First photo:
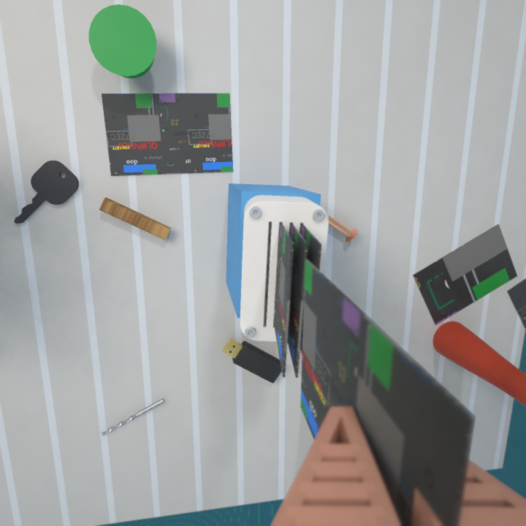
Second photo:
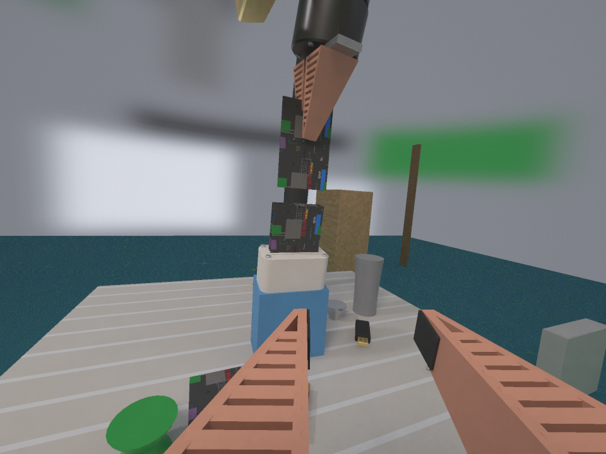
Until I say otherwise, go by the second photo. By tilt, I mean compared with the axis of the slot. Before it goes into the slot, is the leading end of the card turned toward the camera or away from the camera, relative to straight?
toward
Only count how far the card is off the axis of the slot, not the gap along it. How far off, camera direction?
9.2 mm too far from the camera.
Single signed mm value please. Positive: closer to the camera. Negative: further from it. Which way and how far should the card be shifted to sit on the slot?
9.2
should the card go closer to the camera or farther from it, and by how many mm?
closer to the camera, 9.2 mm
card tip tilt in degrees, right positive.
2
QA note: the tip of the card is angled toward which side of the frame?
Right
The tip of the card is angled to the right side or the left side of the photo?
It is angled to the right side.
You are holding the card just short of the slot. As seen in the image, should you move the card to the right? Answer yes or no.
Yes
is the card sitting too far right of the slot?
no
